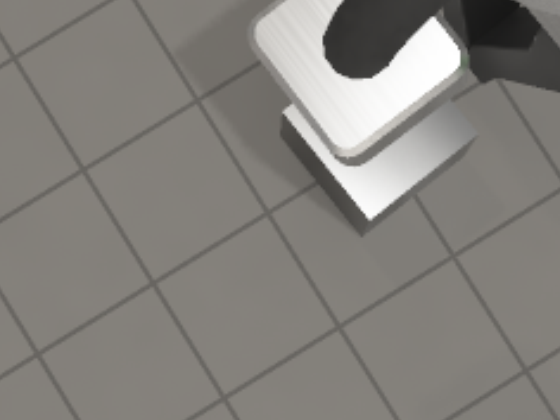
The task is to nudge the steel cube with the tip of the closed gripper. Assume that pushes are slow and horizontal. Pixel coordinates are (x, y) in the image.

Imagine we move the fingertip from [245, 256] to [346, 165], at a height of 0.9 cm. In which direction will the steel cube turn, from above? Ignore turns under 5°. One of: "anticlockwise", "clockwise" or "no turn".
no turn
